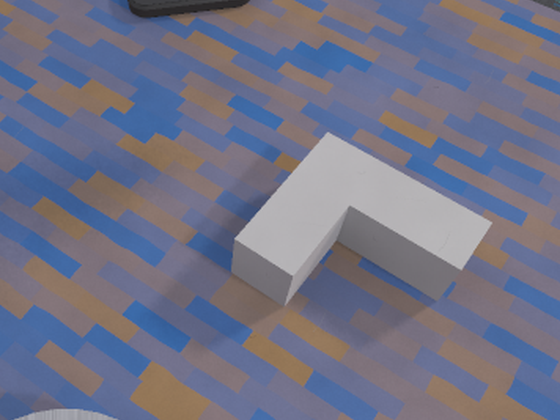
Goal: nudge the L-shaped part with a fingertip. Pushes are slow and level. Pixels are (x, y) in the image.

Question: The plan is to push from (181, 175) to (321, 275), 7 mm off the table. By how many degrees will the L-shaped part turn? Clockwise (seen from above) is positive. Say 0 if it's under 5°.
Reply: -36
